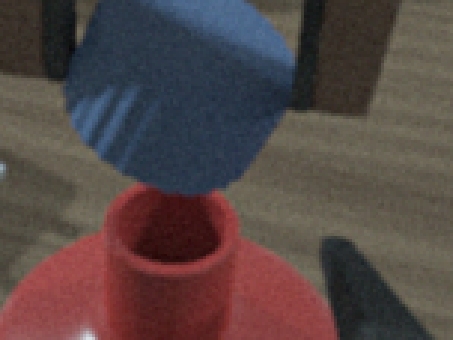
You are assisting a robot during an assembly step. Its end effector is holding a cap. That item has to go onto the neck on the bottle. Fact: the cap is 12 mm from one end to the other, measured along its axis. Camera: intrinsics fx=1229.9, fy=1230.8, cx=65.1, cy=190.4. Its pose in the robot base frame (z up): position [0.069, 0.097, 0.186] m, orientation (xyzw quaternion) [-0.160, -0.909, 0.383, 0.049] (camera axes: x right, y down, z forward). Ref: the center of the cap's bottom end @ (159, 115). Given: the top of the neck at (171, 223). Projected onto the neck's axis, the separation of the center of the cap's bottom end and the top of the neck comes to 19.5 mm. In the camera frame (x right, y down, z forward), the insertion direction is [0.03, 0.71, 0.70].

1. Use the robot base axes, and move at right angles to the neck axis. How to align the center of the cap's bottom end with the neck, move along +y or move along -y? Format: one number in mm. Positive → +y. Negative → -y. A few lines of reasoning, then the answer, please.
Move right ≈ 2.0 mm, along [-0.92, 0.40, 0.00]
Move to the far side ≈ 1.5 mm, along [-0.40, -0.92, 0.00]
y: 2.0 × 0.4 + 1.5 × -0.92 = -0.6 mm
Answer: -0.6
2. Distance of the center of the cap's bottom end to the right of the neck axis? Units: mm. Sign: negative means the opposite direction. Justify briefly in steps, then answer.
Leading end at (159, 115), neck at (171, 223)
Gap along the axis ≈ 19.5 mm
Pushed straight on, it lands at (156, 232)
Its miss has a component of 15.4 px left
Scale that way ≈ 7.91 px/mm
Offset = 15.4 / 7.91 = 1.9 mm
Answer: -1.9
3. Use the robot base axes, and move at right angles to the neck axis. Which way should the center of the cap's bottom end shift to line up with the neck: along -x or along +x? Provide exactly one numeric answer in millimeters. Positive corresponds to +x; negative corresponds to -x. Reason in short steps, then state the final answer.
Move right ≈ 2.0 mm, along [-0.92, 0.40, 0.00]
Move to the far side ≈ 1.5 mm, along [-0.40, -0.92, 0.00]
x: 2.0 × -0.92 + 1.5 × -0.4 = -2.4 mm
Answer: -2.4
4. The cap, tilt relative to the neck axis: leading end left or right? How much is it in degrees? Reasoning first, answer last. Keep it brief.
Leading end at (159, 115)
10 mm back along its center line: (194, 53)
If it were straight, that would be at (160, 46)
The difference has a component of 33.6 px right
At about 9.16 px/mm, that's 33.6 / 9.16 = 3.7 mm
Its upper end leans asin(3.7 / 10) = 22° that way, so its leading end points left
Answer: left, 22°
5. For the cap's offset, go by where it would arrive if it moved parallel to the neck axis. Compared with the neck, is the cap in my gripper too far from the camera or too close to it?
It's too close to the camera.
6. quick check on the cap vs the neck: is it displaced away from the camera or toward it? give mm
toward the camera, 1.5 mm
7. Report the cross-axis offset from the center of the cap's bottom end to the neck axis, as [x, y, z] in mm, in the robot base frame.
[-2.4, -0.6, 0.0]
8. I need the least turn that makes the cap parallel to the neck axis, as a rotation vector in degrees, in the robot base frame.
[10, 19, 0]
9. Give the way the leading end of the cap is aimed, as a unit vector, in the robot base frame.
[0.33, -0.17, -0.93]
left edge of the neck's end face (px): (103, 221)
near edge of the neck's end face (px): (170, 275)
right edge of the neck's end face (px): (240, 226)
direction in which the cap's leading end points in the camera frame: [-0.33, 0.64, 0.70]
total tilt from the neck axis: 22°
